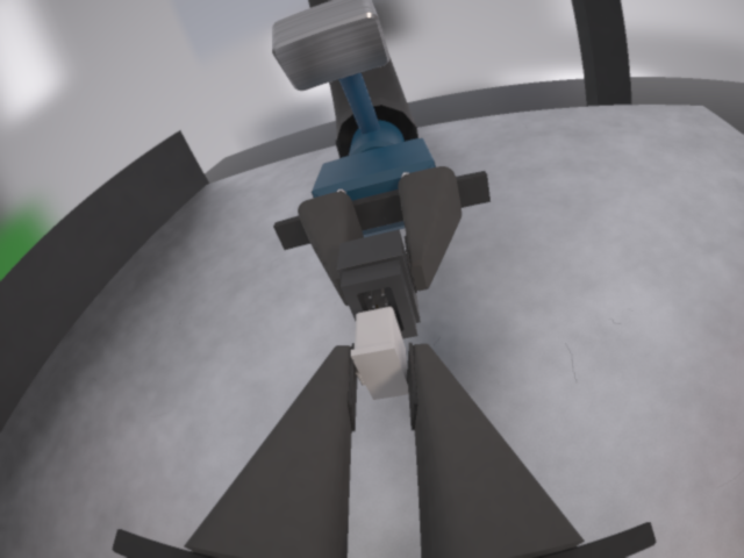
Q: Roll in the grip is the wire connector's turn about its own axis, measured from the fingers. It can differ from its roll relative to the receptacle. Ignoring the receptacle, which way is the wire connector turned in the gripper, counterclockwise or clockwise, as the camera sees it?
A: It's turned counterclockwise in the gripper.
